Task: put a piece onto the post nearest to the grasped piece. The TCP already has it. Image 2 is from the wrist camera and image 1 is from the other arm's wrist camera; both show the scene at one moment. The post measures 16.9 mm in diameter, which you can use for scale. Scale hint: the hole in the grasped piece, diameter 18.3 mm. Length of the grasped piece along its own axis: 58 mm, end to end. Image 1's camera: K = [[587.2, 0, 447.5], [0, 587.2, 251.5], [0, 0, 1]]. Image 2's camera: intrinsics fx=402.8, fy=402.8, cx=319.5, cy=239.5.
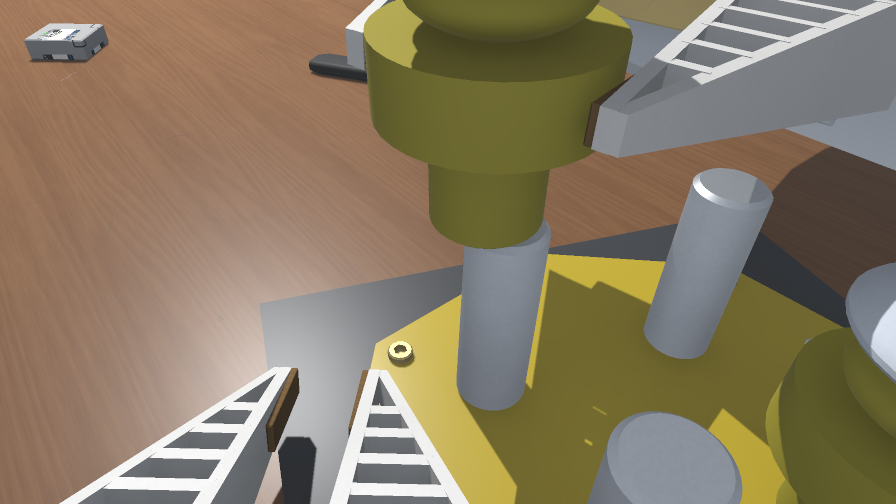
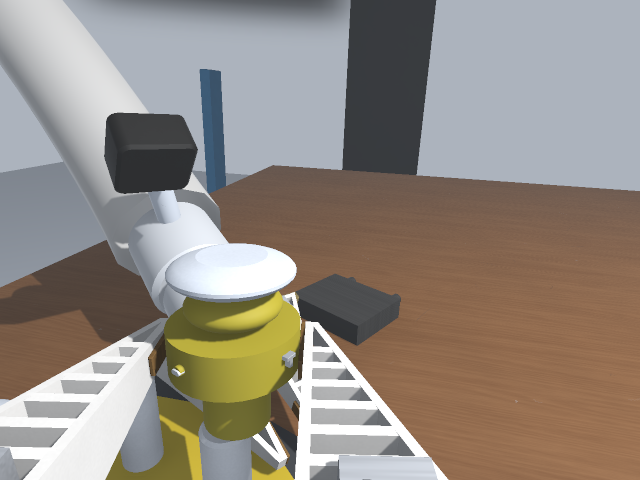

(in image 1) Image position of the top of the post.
(508, 224)
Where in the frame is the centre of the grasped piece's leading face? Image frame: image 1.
(485, 213)
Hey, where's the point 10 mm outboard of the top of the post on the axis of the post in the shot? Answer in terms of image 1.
(514, 180)
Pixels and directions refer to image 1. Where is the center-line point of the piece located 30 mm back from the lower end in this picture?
(494, 64)
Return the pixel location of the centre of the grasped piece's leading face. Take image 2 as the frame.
(237, 416)
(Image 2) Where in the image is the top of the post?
(224, 425)
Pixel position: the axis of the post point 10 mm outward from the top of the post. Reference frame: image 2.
(223, 401)
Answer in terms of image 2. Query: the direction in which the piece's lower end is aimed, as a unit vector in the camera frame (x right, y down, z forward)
[-0.03, 0.95, 0.30]
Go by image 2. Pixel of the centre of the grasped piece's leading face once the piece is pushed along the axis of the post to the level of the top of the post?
(238, 420)
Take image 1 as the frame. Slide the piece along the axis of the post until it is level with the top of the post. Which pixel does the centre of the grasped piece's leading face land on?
(485, 221)
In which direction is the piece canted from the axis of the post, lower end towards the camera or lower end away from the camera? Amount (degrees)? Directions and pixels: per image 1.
away, 2°
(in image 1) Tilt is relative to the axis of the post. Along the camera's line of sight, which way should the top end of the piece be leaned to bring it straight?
Away from the camera
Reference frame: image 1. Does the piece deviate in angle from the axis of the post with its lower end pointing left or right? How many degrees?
right, 1°
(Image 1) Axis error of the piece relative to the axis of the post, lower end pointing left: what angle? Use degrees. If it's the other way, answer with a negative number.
-1
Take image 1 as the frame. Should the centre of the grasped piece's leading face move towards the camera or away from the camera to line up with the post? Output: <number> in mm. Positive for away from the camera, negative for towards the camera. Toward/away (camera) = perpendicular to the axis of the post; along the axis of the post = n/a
-0.1
